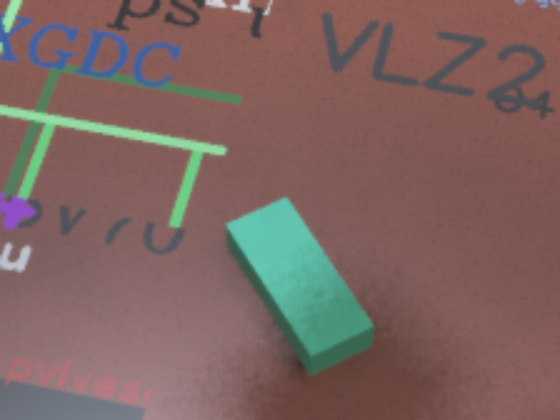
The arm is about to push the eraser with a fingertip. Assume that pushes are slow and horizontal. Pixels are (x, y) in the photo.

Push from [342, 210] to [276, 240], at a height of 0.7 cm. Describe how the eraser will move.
It slides, and turns counterclockwise by about 35° (seen from above).
